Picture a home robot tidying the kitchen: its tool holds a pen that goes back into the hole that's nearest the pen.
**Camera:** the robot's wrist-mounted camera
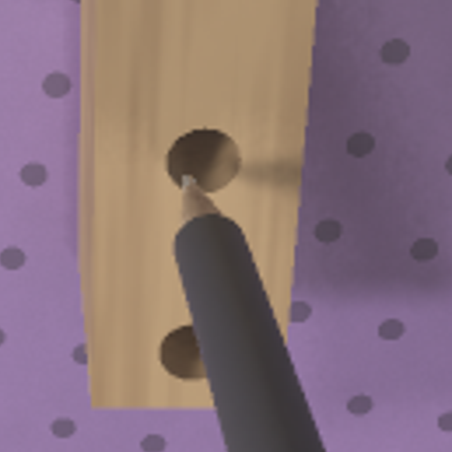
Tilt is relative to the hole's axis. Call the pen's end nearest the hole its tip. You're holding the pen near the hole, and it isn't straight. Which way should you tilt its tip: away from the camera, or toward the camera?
toward
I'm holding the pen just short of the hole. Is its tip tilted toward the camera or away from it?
Away from the camera.
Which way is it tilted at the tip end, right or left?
left
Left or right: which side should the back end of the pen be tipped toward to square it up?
Left
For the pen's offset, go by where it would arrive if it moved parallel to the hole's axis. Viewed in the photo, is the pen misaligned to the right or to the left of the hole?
Left
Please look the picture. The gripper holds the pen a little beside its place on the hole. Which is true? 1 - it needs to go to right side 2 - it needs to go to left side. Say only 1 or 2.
1
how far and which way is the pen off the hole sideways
3 mm left
